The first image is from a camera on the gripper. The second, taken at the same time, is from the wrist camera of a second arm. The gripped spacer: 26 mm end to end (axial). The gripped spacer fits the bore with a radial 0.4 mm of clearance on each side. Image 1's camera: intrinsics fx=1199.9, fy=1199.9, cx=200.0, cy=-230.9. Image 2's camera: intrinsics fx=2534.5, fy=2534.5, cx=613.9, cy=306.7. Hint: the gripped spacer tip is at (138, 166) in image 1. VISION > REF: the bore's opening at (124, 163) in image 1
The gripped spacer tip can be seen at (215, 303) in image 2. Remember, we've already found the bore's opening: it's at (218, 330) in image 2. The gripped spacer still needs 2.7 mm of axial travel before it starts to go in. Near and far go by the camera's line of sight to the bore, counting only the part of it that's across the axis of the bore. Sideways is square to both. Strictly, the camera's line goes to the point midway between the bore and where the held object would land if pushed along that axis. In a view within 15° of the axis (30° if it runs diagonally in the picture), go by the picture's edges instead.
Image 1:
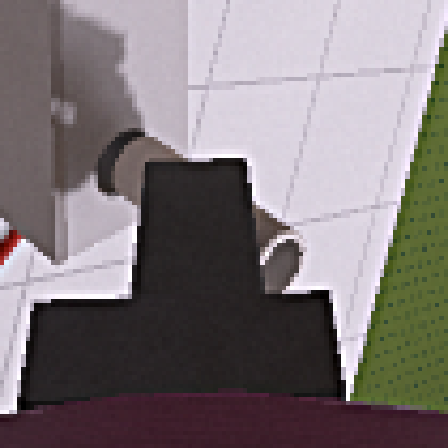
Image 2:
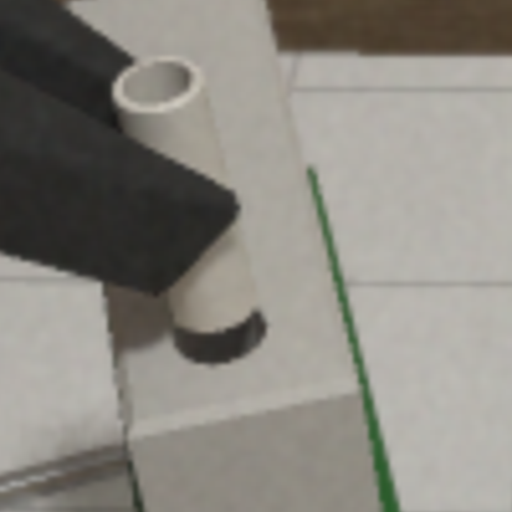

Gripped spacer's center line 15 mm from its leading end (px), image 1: (217, 221)
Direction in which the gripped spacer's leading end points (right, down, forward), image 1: [-0.64, -0.18, 0.74]
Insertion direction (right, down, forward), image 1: [-0.67, -0.21, 0.71]
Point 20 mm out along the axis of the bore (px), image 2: (183, 167)
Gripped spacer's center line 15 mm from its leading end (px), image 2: (182, 178)
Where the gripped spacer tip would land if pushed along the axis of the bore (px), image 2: (219, 324)
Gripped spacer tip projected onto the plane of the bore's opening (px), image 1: (125, 156)
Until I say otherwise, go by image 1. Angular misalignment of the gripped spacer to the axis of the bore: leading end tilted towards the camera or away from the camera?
Away
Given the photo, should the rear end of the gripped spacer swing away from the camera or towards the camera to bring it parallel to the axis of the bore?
Away
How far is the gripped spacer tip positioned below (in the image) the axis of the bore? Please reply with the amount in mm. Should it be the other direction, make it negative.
-0.7
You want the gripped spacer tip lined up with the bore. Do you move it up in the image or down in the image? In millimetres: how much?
0.7 mm down
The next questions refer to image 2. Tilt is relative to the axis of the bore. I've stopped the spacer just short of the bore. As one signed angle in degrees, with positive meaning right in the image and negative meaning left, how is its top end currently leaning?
-1.8°
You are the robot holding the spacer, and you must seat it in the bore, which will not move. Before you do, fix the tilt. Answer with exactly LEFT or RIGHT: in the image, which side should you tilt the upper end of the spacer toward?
RIGHT
